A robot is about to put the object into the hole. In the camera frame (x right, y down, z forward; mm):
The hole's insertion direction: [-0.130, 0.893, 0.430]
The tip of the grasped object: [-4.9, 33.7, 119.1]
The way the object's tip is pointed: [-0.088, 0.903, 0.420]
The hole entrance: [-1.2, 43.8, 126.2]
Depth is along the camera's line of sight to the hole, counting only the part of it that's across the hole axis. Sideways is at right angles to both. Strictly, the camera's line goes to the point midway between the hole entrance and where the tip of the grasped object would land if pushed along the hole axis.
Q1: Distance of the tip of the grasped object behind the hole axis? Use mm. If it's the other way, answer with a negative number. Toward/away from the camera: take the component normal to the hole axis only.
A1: -2.5
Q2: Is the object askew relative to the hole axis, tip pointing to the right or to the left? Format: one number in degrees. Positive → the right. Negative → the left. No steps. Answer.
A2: 3
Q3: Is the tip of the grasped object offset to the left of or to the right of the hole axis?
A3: left
